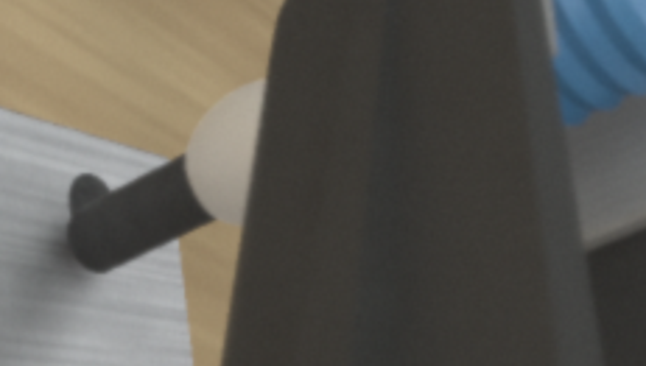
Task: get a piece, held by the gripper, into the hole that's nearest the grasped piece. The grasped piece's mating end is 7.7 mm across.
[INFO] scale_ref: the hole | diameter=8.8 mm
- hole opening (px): (94, 210)
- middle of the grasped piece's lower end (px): (91, 241)
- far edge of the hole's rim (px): (116, 203)
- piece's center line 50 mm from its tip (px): (468, 51)
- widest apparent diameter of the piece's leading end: 71 px
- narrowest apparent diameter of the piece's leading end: 46 px
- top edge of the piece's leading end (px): (78, 208)
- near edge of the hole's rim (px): (71, 218)
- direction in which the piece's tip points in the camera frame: [-0.77, 0.46, 0.44]
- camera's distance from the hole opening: 16.1 cm
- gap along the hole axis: 1 mm
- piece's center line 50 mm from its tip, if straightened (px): (499, 99)
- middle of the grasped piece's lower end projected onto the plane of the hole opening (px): (87, 242)

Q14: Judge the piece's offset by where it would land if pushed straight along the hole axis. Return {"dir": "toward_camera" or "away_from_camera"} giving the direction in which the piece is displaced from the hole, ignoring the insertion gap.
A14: {"dir": "toward_camera"}

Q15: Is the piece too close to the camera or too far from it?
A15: Too close

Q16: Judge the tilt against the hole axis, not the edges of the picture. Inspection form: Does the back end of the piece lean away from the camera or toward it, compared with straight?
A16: The back end leans 3° toward the camera.

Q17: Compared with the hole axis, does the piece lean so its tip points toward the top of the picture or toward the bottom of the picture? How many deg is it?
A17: down, 6°
